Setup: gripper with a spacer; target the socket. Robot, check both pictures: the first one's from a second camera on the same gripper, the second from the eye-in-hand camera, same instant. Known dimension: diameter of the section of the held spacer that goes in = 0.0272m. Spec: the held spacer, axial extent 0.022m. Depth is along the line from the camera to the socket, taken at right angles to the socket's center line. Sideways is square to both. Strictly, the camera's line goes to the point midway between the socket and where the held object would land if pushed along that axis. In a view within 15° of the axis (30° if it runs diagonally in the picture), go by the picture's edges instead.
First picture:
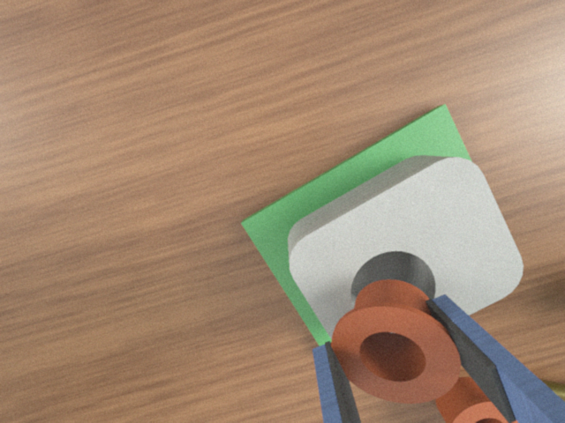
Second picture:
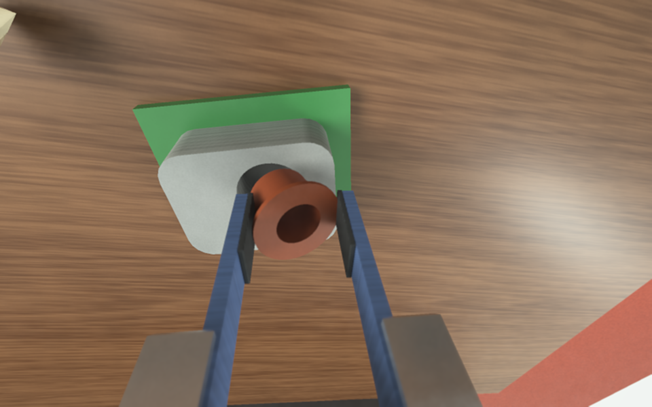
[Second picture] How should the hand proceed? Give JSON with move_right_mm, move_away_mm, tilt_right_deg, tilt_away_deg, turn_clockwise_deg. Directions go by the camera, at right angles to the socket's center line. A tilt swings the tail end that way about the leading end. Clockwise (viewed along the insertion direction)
{"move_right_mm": -3.5, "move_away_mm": 3.7, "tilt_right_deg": -22, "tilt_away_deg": 3, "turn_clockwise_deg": 0}
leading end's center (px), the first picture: (393, 311)
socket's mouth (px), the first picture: (393, 291)
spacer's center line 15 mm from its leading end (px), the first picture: (392, 341)
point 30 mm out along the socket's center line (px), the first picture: (430, 339)
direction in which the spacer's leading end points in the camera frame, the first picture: [0.33, -0.36, 0.87]
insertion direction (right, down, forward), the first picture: [0.00, -0.20, 0.98]
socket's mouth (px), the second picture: (272, 193)
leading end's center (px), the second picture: (279, 196)
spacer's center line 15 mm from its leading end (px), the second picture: (292, 215)
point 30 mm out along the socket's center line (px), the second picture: (268, 237)
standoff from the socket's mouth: 6.9 mm
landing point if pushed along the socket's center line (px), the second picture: (279, 187)
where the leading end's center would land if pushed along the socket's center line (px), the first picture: (386, 302)

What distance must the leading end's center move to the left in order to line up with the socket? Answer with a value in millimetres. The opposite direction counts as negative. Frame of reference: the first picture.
-4.5

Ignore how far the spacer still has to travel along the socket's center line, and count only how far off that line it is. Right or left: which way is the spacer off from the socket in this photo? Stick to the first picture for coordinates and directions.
It's off to the left.
